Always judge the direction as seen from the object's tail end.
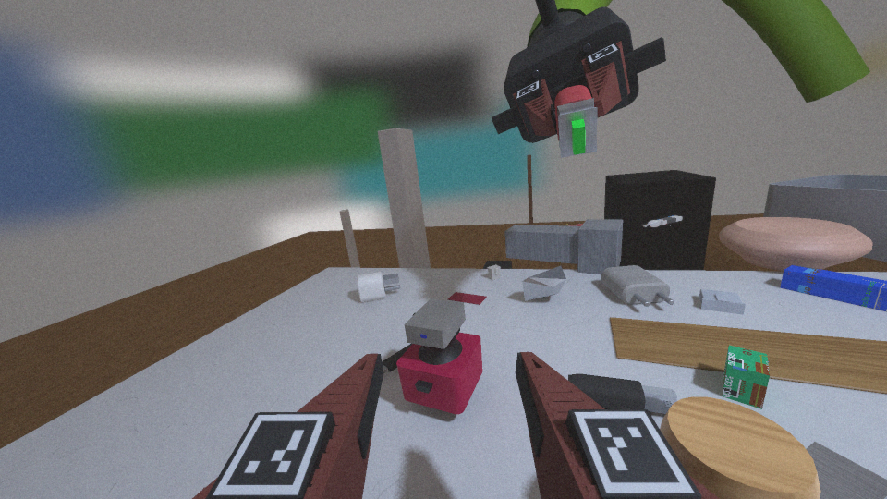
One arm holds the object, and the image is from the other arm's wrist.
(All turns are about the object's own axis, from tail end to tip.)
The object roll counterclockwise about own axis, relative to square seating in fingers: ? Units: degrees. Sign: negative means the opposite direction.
12
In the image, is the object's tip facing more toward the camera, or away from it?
Toward
